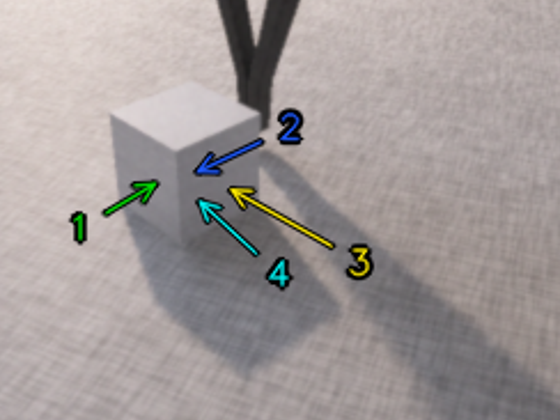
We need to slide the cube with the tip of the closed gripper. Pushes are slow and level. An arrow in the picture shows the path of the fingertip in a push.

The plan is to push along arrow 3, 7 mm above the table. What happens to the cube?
It slides, and turns counterclockwise by about 20° (seen from above).
